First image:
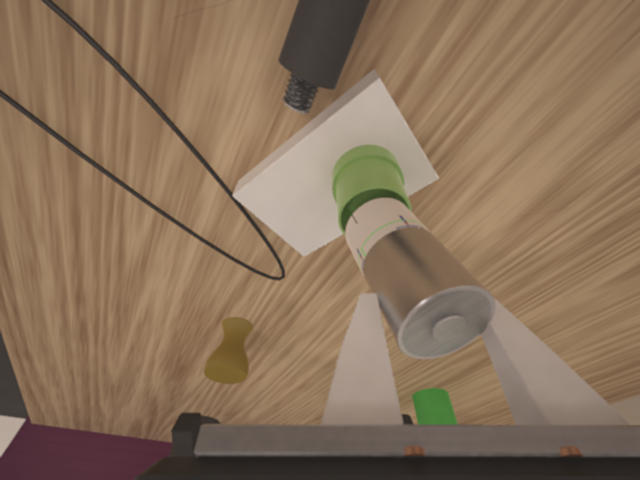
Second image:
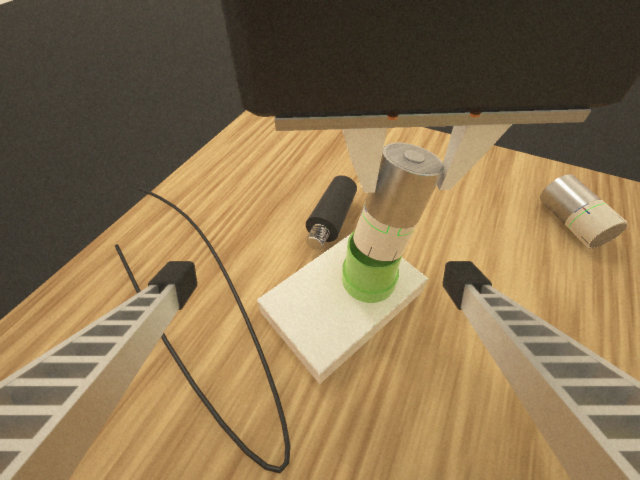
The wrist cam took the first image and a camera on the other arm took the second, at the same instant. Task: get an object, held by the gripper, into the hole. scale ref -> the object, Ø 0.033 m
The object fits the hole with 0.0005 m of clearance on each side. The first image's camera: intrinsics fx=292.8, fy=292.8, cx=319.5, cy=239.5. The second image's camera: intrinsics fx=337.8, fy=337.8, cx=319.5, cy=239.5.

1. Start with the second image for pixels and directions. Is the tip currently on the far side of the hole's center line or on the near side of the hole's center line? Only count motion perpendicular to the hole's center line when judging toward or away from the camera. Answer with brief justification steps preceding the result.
The second image: tip at (378, 242), hole at (375, 245)
The first image: tip at (378, 228), hole at (374, 218)
Let g be the gap along the axis, d the offset away from the second image's camera, and s the offset to the right in the second image
s ≈ 1.7 mm
In the second image it looks 2.3 mm out along the axis: 0.62 g + 0.78 d = 2.3
In the first image it looks 5.4 mm out along the axis: 0.62 g - 0.65 d + 0.43 s = 5.4
Solving: g = 5.8 mm, d = -1.7 mm
=> near side
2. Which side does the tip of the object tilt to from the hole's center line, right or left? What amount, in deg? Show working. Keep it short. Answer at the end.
Tip at (378, 242)
50 mm back along its center line: (406, 175)
If it were straight, that would be at (390, 183)
The difference has a component of 14.0 px right
At about 1.92 px/mm, that's 14.0 / 1.92 = 7.3 mm
Its tail end leans asin(7.3 / 50) = 8° that way, so its tip points left
=> left, 8°
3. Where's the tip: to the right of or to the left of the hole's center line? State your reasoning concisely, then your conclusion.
Tip at (378, 242), hole at (375, 245)
Gap along the axis ≈ 5.7 mm
Pushed straight in, it lands at (377, 248)
Its miss has a component of 2.6 px right
Scale that way ≈ 1.56 px/mm
Offset = 2.6 / 1.56 = 1.7 mm
=> right
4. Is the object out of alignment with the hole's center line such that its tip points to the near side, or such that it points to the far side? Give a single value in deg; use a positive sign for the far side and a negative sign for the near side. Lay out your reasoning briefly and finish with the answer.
Tip at (378, 242)
50 mm back along its center line: (406, 175)
If it were straight, that would be at (390, 183)
The difference has a component of 12.2 px to the far side
At about 1.24 px/mm, that's 12.2 / 1.24 = 9.8 mm
Its tail end leans asin(9.8 / 50) = 11° that way, so its tip points to the near side
=> -11
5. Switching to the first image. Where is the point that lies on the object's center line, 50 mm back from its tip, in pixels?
(429, 301)
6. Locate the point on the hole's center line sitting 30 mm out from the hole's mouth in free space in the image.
(384, 261)
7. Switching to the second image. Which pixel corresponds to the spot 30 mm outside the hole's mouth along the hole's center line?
(381, 214)
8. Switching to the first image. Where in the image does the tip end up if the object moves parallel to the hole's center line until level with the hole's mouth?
(376, 221)
